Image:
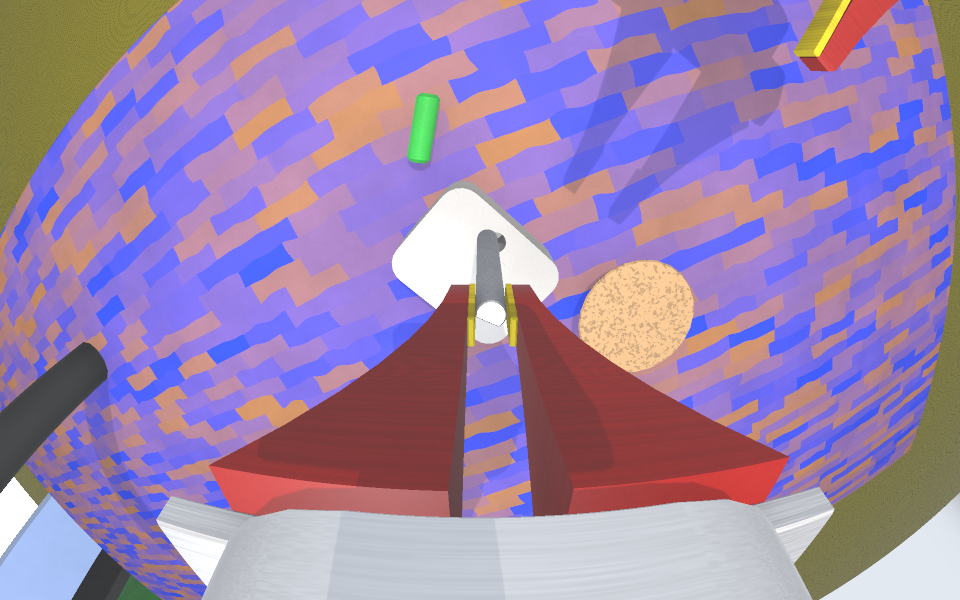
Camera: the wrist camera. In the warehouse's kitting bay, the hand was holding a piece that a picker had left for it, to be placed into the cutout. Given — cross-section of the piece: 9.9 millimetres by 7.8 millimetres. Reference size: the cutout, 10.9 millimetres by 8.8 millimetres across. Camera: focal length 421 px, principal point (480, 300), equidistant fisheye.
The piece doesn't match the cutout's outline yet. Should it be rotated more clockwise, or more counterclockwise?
It should be rotated more clockwise.
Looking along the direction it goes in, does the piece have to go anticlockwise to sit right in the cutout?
No
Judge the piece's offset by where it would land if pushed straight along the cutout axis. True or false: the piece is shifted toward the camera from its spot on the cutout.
True
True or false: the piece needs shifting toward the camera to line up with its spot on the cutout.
False
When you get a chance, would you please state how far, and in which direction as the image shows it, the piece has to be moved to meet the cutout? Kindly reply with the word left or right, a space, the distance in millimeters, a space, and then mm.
right 3.7 mm
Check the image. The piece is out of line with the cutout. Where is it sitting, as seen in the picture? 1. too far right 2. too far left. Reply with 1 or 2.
2
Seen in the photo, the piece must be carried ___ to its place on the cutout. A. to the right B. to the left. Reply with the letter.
A
